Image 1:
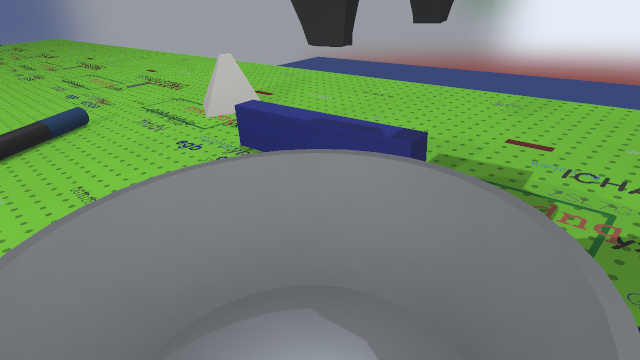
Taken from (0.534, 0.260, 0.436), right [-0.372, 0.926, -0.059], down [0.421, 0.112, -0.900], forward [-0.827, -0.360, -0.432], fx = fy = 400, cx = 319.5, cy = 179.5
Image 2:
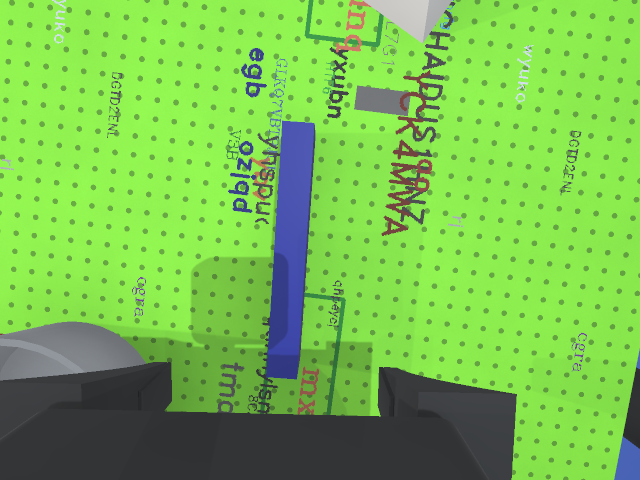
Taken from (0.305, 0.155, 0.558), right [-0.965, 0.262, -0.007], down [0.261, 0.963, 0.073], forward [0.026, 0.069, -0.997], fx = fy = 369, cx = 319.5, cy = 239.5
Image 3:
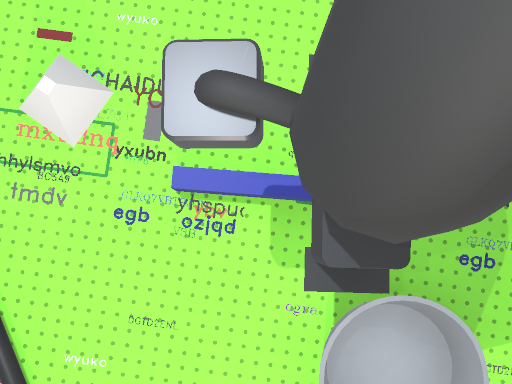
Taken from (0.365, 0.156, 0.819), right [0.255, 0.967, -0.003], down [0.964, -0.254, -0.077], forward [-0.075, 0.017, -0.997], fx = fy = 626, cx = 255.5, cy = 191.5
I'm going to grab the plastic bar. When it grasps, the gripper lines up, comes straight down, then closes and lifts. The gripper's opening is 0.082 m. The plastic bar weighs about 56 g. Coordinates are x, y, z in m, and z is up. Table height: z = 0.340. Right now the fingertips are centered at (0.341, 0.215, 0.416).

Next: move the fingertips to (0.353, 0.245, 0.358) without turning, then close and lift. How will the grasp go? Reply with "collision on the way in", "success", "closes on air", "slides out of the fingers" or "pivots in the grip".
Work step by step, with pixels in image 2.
Open fingertips: (209, 390) and (356, 393)
Their height above the table: 0.018 m
Way in: clear.
Between the pads: nothing. They close 0.004 m to the side of it.
Answer: closes on air

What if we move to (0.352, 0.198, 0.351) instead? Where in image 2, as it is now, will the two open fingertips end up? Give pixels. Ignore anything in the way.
(190, 306) and (334, 309)

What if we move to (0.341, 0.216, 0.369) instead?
(208, 342) and (365, 345)

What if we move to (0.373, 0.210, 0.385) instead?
(132, 357) and (301, 361)

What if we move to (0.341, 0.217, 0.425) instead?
(163, 396) and (382, 401)

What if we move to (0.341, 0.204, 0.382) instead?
(193, 328) and (361, 331)

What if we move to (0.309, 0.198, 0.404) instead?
(242, 312) and (435, 316)

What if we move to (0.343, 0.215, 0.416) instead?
(167, 382) and (373, 387)
